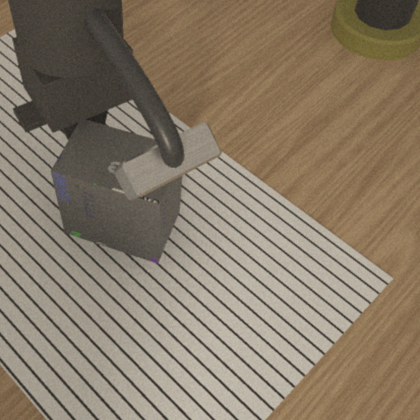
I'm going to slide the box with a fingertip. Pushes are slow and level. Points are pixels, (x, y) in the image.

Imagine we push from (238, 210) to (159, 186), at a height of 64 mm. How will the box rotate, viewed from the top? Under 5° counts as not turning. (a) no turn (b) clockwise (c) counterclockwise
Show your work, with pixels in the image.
In the image, it goes mostly left.
The center of mass is at (120, 193). Projected to the push's height, it's at (119, 174).
The push's line passes through the center of mass.
Pushing left, through the center of mass, slides it with almost no turn.
Answer: a
